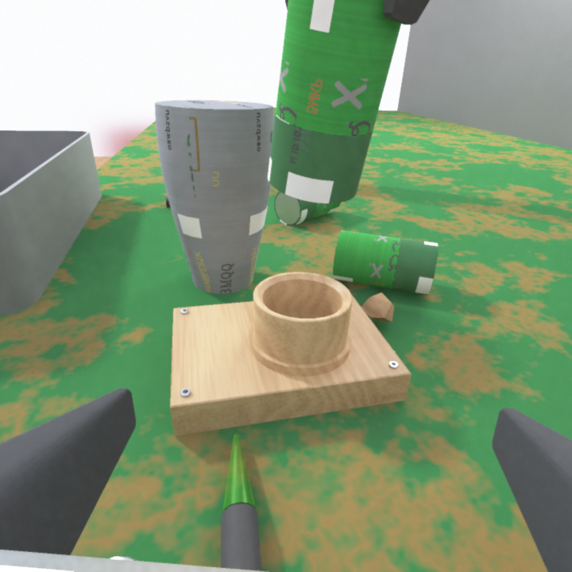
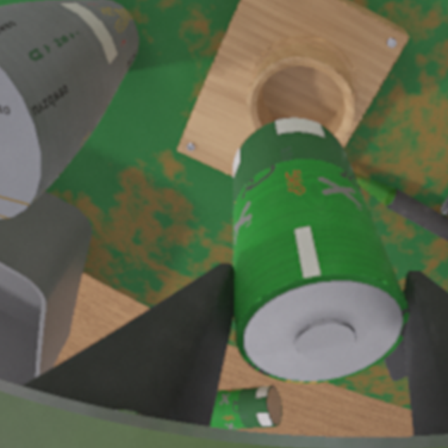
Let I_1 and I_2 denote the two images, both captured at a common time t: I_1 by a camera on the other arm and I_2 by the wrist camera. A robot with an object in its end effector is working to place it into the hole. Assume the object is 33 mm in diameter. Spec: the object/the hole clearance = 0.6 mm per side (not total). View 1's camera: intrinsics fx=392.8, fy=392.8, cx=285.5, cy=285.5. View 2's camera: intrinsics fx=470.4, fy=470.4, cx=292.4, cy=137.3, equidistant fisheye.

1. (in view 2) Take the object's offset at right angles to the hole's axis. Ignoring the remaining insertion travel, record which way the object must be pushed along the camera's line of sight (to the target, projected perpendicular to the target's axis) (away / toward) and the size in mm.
Away, 1.1 mm

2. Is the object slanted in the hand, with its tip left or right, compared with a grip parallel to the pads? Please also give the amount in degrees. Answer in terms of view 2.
Left, 10.6°

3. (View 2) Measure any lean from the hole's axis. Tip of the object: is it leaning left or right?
Left.

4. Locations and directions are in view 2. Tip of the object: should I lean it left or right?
Right.
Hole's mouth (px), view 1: [302, 293]
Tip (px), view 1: [312, 183]
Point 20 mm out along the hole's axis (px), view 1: [305, 250]
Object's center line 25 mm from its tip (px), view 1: [325, 112]
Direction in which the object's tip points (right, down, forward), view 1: [-0.14, 0.79, 0.60]
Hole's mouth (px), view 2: [300, 110]
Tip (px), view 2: [290, 169]
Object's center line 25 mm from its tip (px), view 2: [301, 222]
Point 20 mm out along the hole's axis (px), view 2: [296, 133]
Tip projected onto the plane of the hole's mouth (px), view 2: [300, 107]
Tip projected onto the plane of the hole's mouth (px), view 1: [304, 293]
